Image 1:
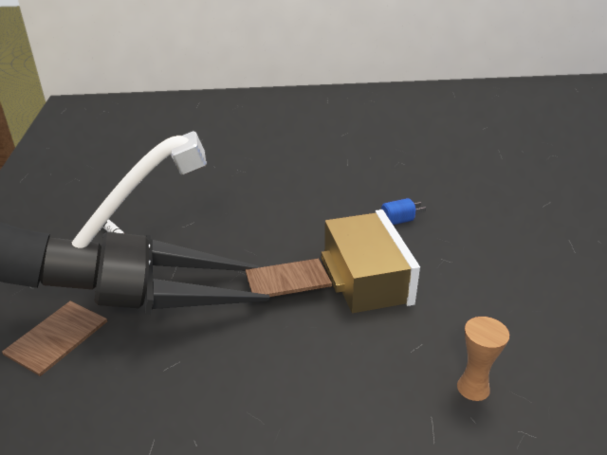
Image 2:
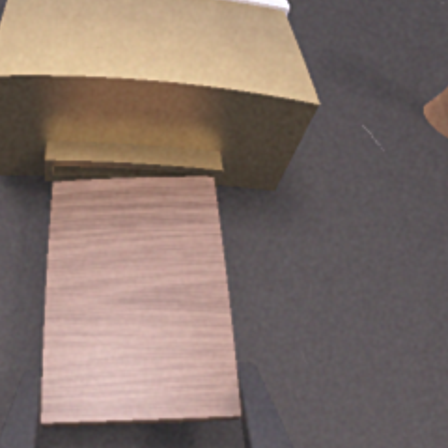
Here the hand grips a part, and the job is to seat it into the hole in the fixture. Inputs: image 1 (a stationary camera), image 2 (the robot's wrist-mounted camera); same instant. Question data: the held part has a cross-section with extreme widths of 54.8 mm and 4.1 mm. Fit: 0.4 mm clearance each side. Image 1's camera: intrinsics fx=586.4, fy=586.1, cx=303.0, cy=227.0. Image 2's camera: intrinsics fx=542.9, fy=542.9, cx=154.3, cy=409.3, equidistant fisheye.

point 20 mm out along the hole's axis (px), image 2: (135, 217)
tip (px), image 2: (133, 181)
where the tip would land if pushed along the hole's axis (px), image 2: (133, 173)
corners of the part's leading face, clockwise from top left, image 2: (53, 181), (213, 176), (212, 184), (54, 189)
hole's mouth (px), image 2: (133, 173)
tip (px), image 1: (325, 271)
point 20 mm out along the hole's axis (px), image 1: (311, 274)
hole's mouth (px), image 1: (328, 271)
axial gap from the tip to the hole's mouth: 4.0 mm
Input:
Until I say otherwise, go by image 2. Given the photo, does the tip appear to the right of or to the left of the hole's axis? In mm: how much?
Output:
left, 0.2 mm
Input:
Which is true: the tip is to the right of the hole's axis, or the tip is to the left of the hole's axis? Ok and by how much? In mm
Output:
left, 0.2 mm
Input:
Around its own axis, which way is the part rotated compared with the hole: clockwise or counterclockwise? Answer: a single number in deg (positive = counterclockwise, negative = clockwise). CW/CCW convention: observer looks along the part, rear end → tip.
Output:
+8
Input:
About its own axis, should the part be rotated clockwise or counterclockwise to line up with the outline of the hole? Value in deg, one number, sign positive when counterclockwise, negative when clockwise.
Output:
-8
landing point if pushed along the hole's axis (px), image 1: (328, 271)
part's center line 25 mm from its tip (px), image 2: (135, 239)
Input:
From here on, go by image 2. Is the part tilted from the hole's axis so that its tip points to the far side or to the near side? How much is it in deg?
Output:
0 degrees
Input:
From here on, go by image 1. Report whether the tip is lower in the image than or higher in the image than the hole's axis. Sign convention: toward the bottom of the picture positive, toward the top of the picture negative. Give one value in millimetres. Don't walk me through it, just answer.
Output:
-0.3
